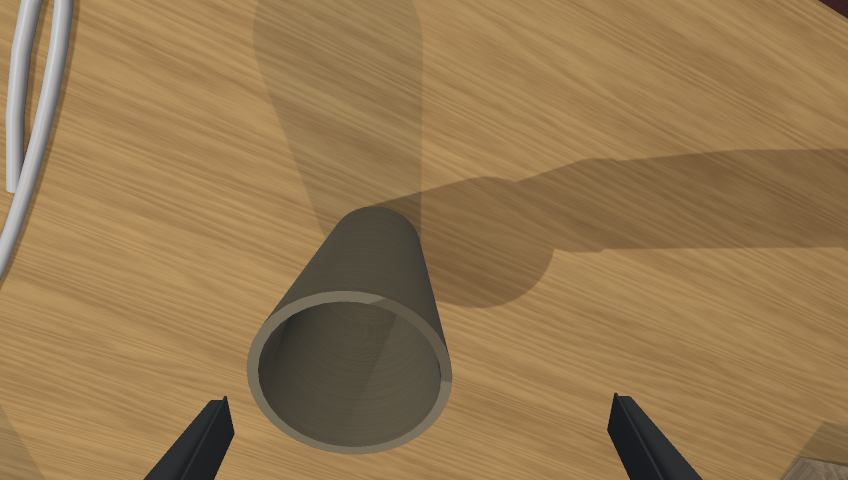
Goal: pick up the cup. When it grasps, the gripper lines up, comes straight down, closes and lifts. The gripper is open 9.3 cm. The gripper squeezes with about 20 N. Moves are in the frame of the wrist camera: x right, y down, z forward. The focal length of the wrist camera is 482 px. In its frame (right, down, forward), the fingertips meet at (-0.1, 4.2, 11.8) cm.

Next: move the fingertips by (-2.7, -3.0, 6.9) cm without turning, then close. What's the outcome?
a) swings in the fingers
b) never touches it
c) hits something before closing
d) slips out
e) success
e
